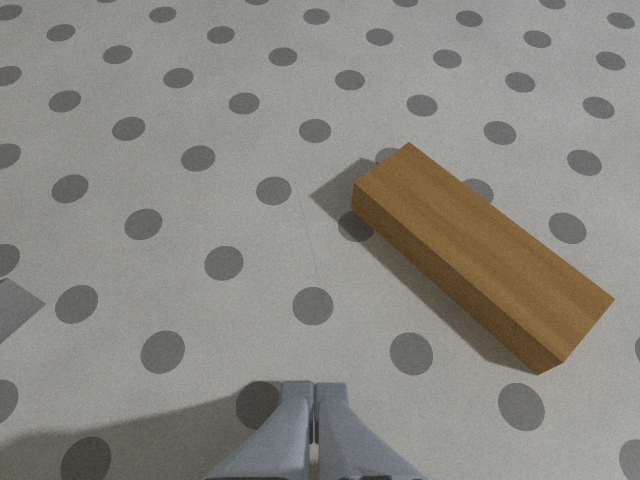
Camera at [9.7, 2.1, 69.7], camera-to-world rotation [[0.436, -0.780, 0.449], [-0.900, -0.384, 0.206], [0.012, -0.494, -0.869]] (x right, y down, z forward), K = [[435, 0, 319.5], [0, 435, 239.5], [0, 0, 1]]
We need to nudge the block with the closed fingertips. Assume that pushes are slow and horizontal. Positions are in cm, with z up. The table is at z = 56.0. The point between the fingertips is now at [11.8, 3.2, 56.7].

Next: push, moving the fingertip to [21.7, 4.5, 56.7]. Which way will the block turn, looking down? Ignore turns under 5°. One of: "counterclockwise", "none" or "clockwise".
clockwise

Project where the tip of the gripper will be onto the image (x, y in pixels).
[395, 142]

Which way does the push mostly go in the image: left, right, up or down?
up

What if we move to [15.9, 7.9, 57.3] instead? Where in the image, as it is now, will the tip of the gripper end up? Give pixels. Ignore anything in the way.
[241, 212]

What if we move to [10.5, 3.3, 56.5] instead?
[287, 436]

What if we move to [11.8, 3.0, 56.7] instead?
[317, 395]

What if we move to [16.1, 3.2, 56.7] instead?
[371, 271]

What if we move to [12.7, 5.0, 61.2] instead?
[255, 273]
